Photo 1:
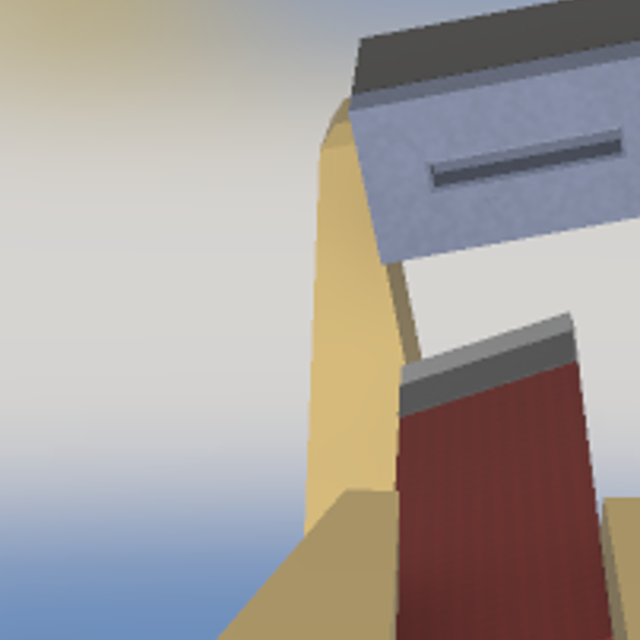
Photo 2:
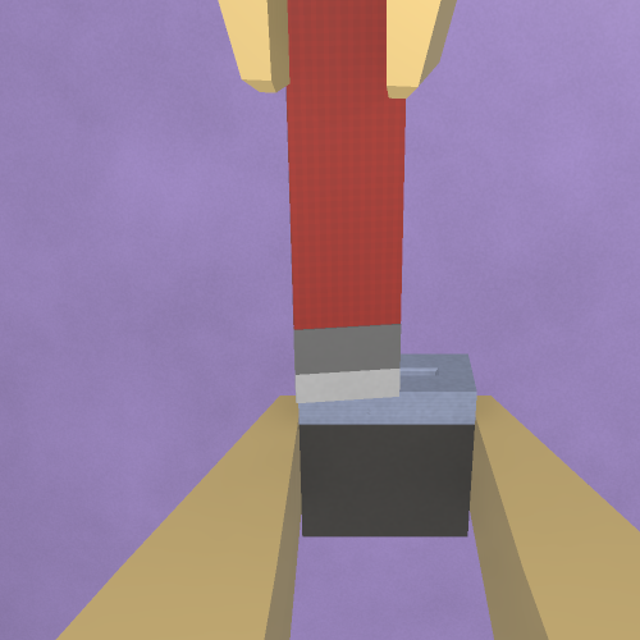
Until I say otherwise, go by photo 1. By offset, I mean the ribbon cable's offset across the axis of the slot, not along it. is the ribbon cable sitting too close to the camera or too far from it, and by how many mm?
too far from the camera, 13.1 mm
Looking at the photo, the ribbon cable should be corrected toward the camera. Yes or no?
Yes
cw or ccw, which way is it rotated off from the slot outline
ccw
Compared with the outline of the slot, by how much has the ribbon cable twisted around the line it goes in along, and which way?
Anticlockwise, 8°.
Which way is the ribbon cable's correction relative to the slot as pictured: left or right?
Right
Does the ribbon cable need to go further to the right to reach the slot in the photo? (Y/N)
Y
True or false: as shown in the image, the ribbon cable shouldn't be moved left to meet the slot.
True
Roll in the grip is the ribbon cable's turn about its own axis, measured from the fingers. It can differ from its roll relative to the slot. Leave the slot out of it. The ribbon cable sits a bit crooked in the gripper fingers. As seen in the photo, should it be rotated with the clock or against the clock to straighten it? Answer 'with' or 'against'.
with
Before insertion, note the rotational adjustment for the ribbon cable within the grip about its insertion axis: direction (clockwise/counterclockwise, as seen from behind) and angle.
Clockwise, 21°
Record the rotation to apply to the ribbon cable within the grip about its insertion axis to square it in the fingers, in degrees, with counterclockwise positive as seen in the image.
-21°
